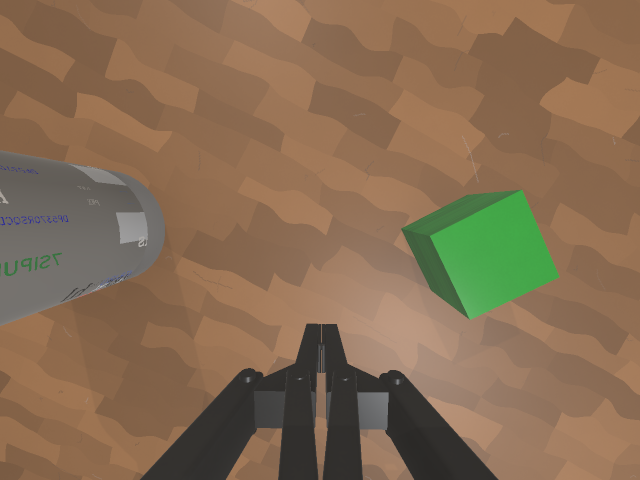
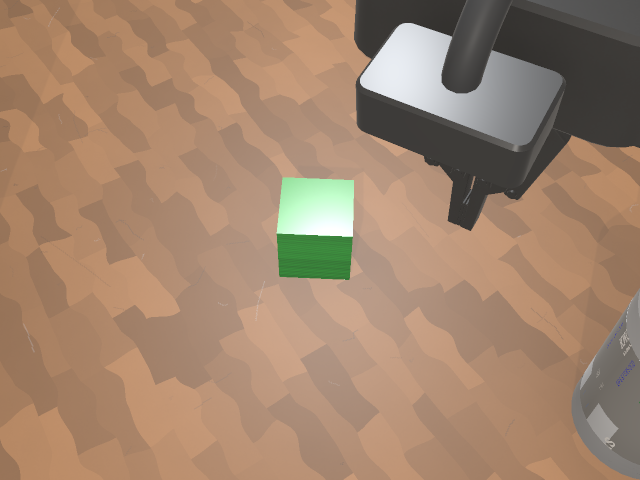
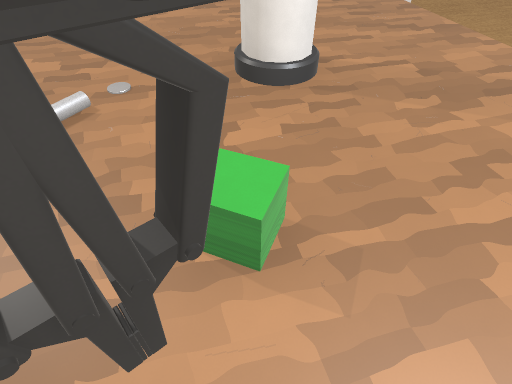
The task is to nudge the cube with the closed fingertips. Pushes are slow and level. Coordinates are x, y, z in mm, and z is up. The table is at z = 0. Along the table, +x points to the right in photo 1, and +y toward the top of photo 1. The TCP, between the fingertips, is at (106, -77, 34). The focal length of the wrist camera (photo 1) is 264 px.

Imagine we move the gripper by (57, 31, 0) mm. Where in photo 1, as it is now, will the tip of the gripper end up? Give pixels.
(453, 269)

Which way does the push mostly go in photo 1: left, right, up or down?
right

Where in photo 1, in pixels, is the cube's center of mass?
(468, 249)

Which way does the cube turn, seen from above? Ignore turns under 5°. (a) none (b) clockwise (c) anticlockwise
a

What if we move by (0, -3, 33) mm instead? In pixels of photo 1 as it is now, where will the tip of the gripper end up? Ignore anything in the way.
(321, 392)

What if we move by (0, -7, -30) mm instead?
(321, 322)
